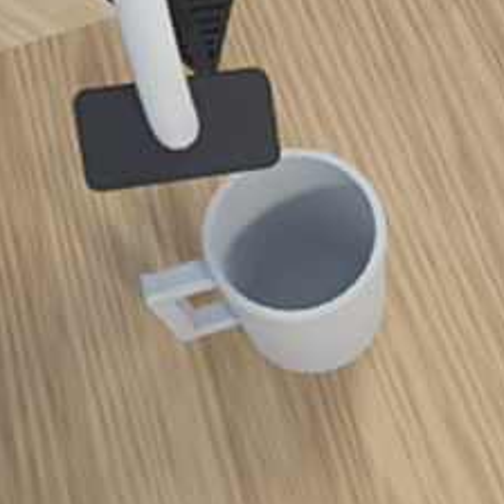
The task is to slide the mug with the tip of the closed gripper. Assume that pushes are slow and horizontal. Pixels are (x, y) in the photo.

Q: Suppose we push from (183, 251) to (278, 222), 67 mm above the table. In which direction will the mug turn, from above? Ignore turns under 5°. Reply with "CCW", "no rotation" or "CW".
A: CW
